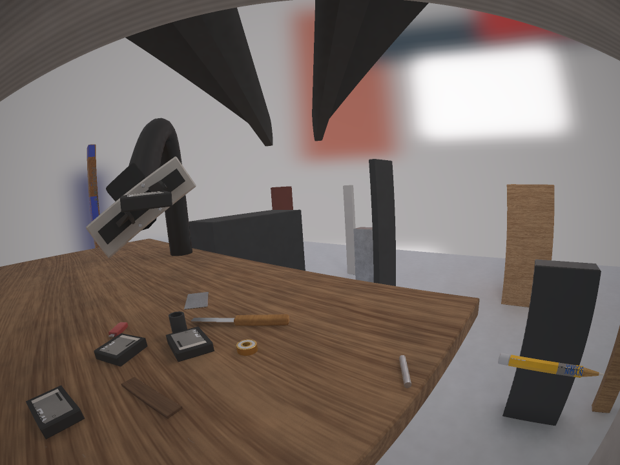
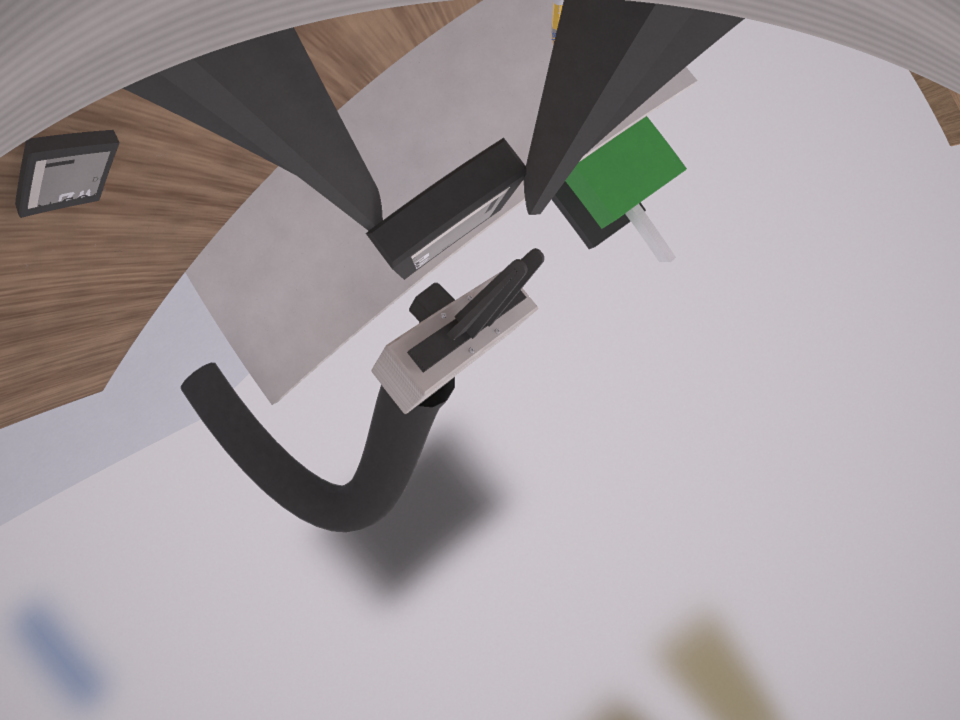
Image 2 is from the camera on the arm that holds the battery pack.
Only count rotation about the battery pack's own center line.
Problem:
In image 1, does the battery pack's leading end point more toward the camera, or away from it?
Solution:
Toward

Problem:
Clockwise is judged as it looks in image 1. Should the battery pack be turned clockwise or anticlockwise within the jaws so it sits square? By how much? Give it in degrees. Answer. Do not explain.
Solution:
31° anticlockwise
